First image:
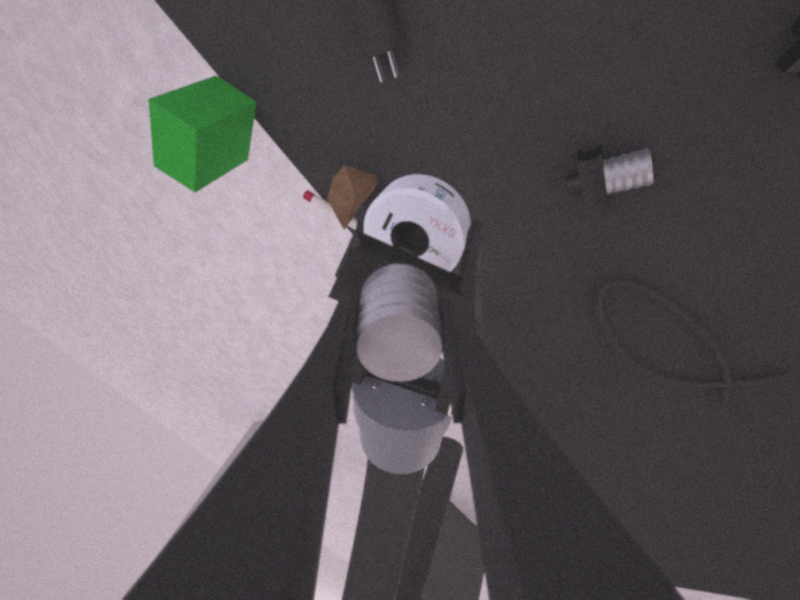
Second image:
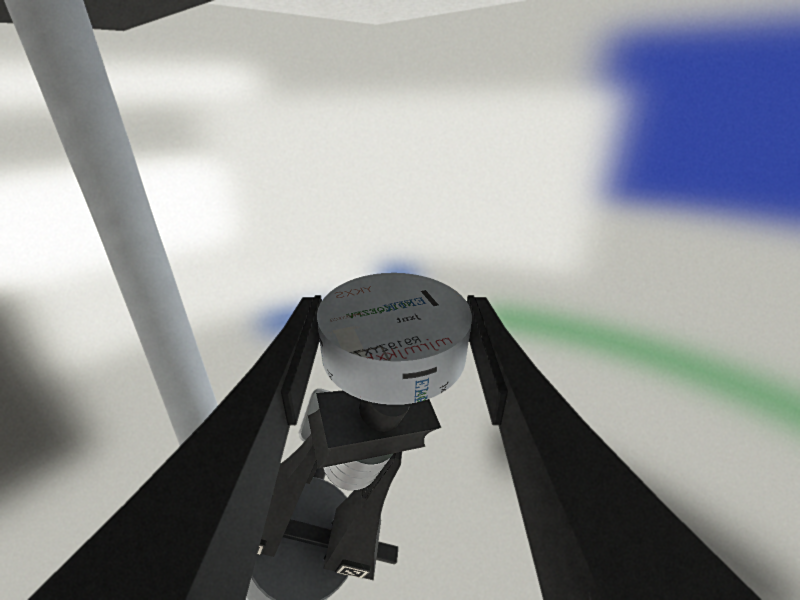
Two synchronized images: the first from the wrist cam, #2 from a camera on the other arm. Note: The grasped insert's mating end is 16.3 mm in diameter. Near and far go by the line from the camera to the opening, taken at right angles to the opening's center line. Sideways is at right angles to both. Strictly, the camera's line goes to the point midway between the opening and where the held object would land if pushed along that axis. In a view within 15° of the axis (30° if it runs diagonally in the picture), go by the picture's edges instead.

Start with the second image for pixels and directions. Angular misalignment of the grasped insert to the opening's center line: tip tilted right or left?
Right

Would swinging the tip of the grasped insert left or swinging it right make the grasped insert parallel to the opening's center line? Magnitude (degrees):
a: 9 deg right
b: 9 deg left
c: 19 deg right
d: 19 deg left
d

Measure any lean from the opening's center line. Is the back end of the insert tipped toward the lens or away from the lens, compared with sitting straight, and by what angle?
Away from the lens, 9°
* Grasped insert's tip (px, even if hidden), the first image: (398, 264)
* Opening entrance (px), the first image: (409, 239)
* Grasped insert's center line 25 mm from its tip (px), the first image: (399, 296)
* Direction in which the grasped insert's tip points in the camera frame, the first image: [0.01, -0.52, 0.86]
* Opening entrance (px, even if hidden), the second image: (395, 353)
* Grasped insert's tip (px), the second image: (389, 396)
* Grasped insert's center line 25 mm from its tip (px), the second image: (368, 430)
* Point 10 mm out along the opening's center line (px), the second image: (394, 375)
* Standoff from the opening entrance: 19.4 mm
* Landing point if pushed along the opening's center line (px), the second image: (389, 354)
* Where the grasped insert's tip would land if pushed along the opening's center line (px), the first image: (413, 241)

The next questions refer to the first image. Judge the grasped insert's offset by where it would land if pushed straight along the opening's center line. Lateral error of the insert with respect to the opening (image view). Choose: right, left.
Right

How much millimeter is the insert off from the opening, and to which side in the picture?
1.9 mm to the right
